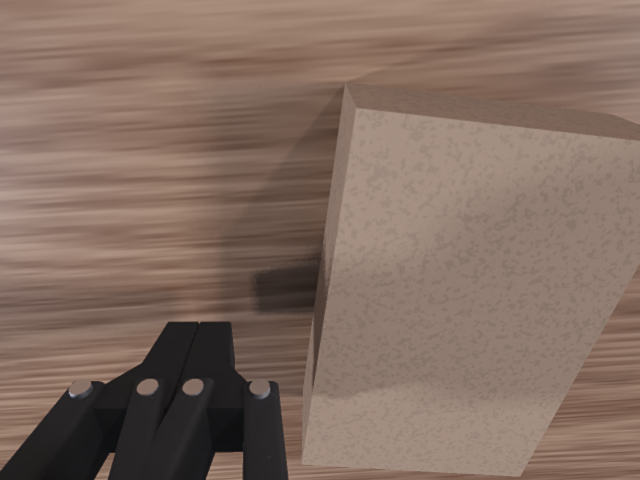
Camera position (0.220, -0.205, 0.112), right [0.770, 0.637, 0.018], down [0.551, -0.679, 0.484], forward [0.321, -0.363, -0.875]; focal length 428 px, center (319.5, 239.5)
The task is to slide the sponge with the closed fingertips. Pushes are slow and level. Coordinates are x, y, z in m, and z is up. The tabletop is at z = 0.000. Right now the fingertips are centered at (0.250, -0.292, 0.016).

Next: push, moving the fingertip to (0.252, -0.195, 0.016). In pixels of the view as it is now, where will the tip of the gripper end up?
(460, 74)

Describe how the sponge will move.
It slides, and turns clockwise by about 25° (seen from above).
